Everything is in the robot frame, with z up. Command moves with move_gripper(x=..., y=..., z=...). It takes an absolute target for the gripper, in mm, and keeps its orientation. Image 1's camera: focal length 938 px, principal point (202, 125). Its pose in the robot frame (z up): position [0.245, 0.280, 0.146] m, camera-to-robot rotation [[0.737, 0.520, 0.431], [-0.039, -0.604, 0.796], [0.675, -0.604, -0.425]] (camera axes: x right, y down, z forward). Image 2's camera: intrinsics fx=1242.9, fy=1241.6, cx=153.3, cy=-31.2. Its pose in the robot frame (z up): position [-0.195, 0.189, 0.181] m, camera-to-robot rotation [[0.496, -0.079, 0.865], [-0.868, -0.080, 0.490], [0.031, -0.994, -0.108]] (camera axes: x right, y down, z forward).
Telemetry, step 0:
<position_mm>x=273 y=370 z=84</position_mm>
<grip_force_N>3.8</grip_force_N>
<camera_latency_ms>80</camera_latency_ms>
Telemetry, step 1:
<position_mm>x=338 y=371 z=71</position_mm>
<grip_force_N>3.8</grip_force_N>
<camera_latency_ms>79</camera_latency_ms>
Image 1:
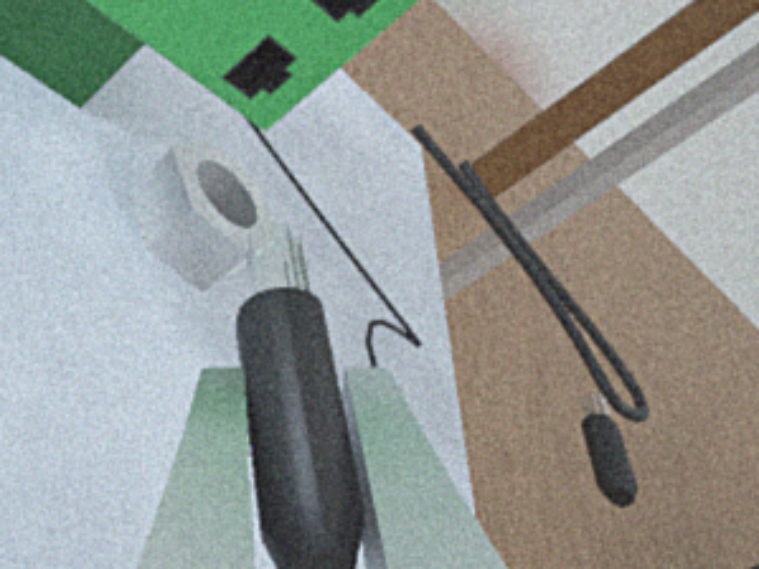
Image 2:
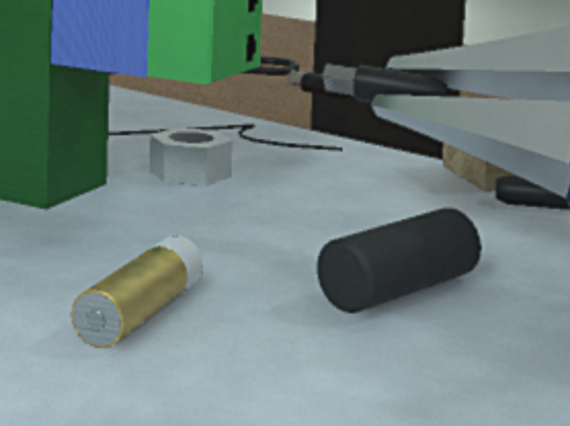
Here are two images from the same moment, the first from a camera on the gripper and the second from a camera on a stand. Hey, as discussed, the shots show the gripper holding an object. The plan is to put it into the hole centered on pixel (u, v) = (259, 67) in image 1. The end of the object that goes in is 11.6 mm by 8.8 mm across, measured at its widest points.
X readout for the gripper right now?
338
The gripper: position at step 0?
x=273 y=370 z=84
